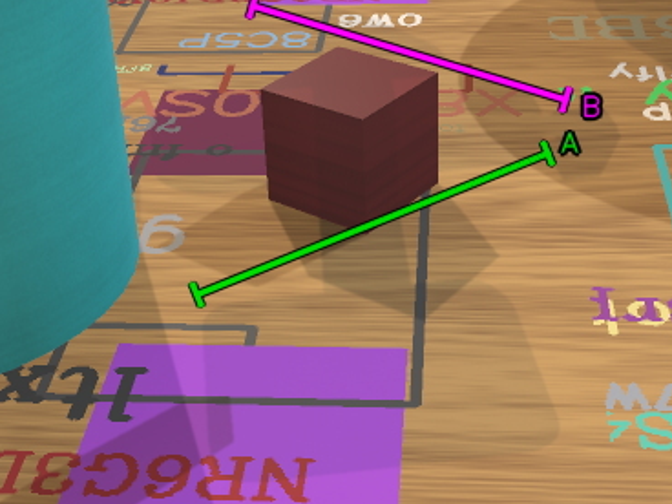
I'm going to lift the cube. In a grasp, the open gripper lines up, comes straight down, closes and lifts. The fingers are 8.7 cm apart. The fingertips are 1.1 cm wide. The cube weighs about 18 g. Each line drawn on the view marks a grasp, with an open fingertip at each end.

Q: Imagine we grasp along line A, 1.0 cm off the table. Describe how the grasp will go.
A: The fingers miss it, and close on air.
